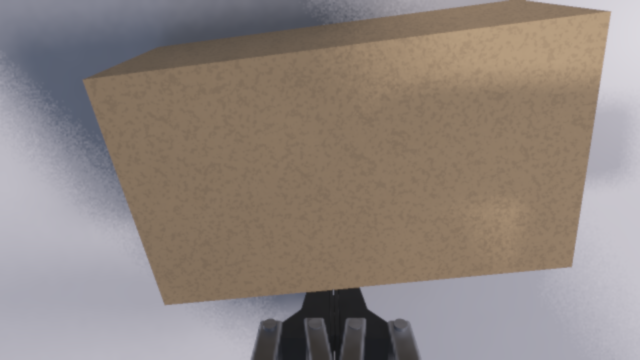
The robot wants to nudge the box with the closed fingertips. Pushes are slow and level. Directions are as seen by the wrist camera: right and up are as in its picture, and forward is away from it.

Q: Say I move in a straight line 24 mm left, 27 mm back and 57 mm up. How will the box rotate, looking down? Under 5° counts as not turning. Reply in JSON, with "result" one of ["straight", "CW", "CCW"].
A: {"result": "CW"}
